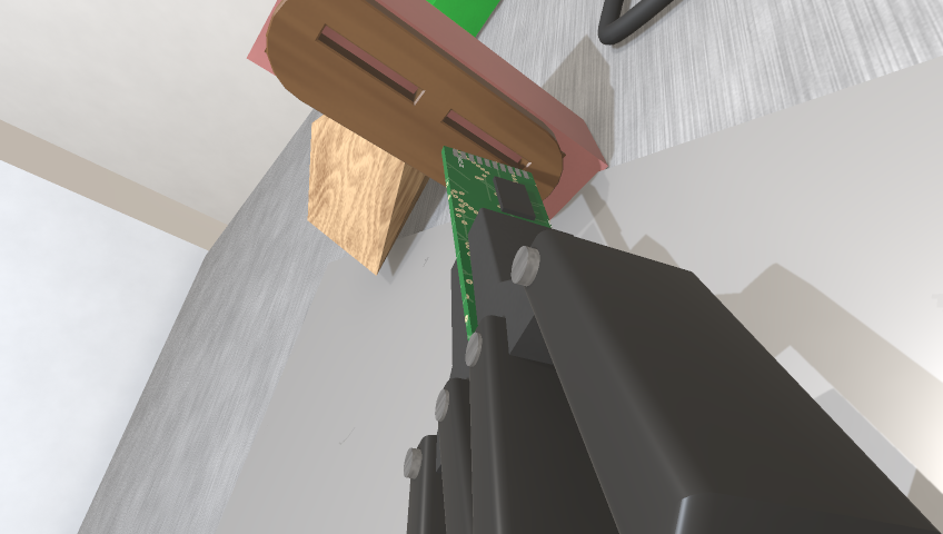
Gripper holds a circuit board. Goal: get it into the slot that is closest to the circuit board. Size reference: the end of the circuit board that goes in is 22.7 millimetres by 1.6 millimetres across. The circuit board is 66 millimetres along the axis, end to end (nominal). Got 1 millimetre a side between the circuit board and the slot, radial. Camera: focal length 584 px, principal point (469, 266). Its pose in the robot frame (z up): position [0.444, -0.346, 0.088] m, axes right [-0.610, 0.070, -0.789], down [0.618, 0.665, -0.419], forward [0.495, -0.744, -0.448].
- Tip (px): (487, 162)
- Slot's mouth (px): (487, 143)
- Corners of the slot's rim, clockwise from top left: (451, 110), (529, 163), (520, 173), (442, 122)
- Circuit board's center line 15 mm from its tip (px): (496, 194)
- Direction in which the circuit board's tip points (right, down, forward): [-0.10, -0.61, 0.78]
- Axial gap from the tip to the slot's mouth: 0.007 m
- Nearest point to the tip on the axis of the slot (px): (490, 157)
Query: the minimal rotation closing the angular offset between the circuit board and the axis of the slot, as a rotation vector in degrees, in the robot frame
[-1, 0, -2]
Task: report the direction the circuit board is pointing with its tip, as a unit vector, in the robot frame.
[0.07, -1.00, -0.01]
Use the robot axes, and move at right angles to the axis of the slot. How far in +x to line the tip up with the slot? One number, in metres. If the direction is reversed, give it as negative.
-0.001
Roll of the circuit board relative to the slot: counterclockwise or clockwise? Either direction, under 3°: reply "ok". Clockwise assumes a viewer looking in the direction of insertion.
Counterclockwise
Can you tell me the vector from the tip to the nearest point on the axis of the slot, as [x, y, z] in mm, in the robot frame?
[-1.5, -0.1, 0.1]
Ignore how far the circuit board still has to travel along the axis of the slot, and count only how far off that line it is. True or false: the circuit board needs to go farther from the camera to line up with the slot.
False
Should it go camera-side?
Yes.
